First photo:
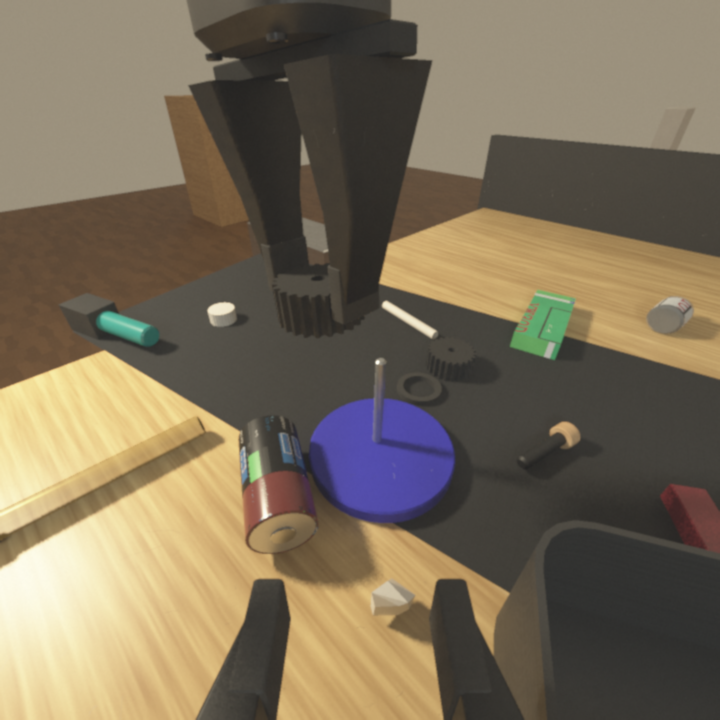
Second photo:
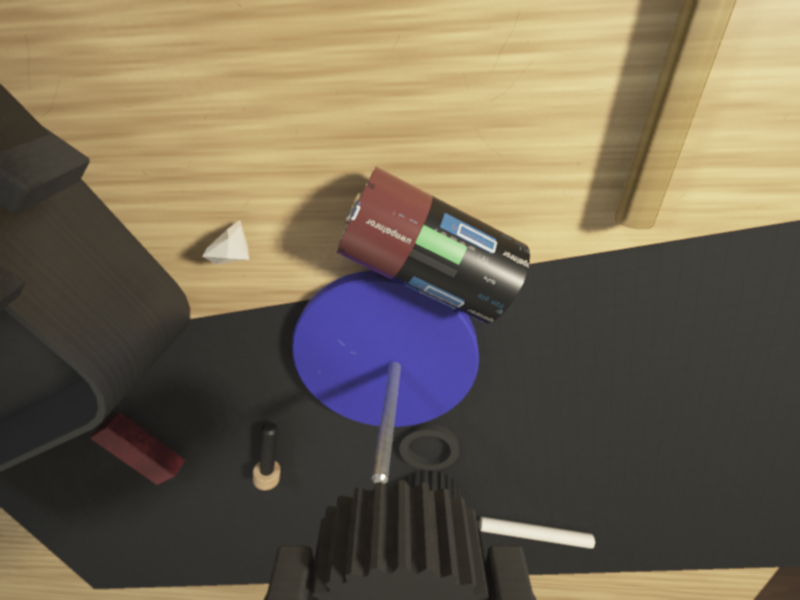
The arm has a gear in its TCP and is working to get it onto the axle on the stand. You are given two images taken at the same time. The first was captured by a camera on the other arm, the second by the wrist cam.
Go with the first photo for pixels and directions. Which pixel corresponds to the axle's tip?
[381, 359]
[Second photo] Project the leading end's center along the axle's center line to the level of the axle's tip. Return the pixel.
[408, 423]
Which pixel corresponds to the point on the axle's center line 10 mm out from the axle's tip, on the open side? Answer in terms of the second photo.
[375, 510]
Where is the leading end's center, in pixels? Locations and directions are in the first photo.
[322, 316]
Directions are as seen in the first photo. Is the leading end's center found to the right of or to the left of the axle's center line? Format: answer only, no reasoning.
left
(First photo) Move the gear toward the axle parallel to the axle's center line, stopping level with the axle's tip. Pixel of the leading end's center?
[325, 375]
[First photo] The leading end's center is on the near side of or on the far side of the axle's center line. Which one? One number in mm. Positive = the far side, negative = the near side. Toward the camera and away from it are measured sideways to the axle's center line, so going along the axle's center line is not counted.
-12
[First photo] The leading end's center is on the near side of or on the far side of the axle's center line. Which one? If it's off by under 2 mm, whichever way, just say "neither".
near side
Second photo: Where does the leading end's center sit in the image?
[399, 530]
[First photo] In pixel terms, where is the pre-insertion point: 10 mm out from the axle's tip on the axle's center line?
[381, 343]
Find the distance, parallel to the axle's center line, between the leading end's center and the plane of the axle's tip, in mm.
32 mm
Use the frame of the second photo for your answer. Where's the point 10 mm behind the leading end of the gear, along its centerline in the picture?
[399, 577]
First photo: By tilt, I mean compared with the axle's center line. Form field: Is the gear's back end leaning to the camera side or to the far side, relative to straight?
The back end leans 3° to the far side.
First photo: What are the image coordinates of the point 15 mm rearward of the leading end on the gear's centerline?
[318, 283]
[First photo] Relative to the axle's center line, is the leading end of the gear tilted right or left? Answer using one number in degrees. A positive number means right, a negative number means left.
3
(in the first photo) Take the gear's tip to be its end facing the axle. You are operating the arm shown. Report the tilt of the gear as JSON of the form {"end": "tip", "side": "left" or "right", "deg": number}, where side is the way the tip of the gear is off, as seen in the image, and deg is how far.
{"end": "tip", "side": "right", "deg": 3}
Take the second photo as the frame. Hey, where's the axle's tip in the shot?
[379, 481]
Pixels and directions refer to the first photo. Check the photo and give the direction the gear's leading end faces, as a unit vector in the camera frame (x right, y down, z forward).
[0.05, 0.83, 0.55]
